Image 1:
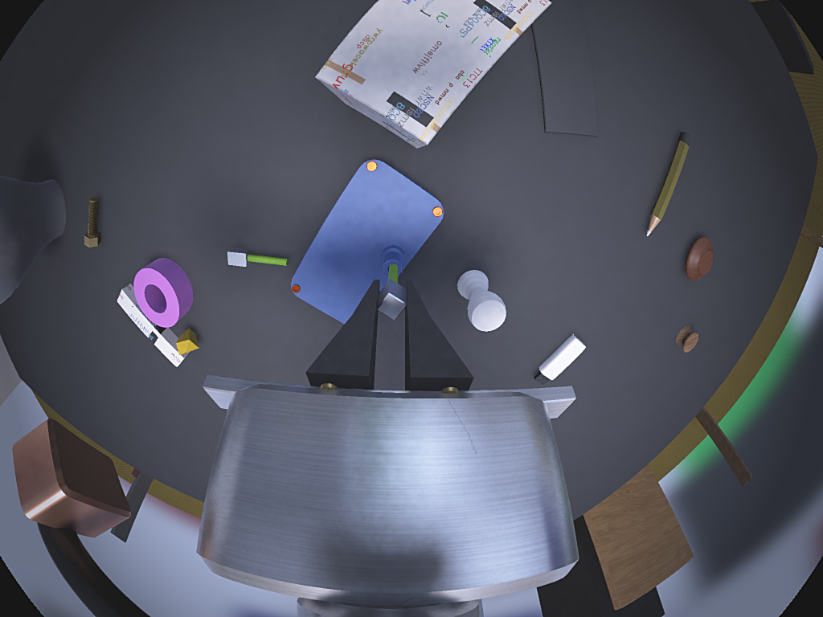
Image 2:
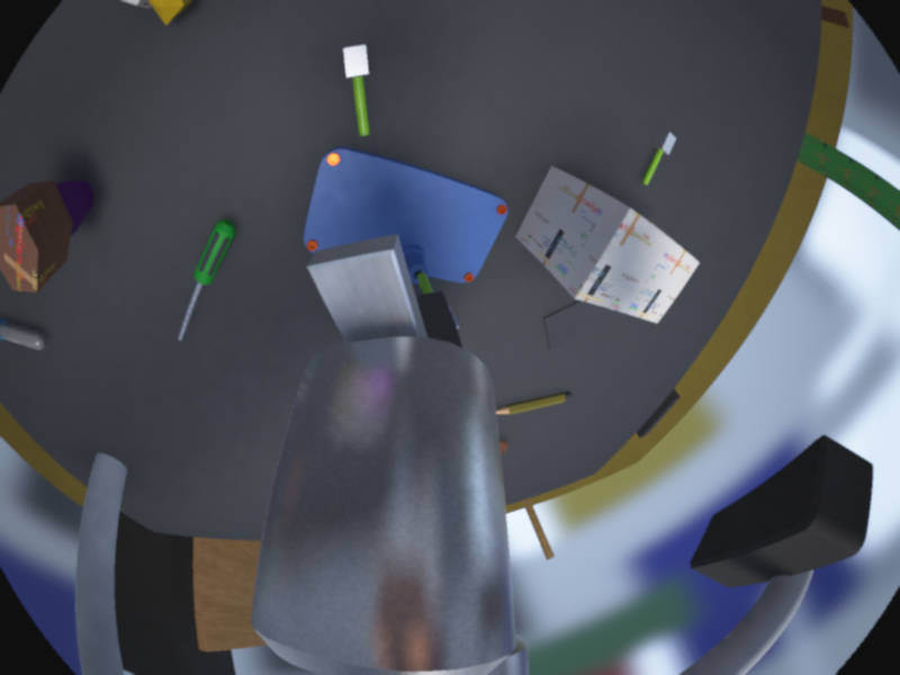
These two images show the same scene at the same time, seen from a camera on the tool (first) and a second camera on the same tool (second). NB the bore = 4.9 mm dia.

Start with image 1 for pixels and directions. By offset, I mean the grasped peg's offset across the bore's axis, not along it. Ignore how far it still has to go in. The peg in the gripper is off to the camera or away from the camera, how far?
To the camera, 1 mm.
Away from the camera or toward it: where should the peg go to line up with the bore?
Away from it
